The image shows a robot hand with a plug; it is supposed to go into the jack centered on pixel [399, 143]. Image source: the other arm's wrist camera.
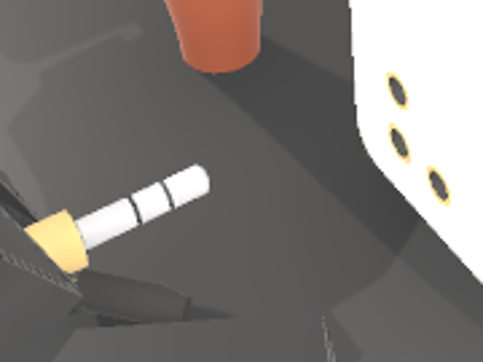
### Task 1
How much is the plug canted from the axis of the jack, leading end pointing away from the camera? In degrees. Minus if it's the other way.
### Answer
0.6
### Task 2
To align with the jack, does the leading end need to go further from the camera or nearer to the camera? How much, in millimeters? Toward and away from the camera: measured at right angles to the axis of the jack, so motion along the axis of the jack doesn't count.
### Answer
11 mm nearer
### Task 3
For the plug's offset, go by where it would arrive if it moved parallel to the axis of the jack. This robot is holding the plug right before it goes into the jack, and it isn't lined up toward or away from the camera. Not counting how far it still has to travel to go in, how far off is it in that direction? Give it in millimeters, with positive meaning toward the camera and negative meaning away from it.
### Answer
-11 mm
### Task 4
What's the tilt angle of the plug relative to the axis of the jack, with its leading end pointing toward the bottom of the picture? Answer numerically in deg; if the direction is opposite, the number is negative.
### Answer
-0.8
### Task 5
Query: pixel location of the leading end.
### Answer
(205, 177)
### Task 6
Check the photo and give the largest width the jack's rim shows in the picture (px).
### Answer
31
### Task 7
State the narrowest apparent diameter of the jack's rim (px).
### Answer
12
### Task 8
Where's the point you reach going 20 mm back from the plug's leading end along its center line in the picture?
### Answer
(120, 217)
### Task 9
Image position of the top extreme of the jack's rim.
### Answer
(392, 129)
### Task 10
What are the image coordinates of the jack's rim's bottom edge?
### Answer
(405, 157)
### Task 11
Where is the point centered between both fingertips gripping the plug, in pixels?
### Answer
(37, 274)
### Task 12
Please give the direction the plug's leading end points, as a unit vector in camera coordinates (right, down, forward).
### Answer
[0.85, -0.32, 0.43]
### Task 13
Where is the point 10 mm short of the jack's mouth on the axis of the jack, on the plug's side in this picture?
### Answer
(360, 161)
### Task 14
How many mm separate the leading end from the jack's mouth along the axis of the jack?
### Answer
40 mm
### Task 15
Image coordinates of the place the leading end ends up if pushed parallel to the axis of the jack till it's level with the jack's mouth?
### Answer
(361, 106)
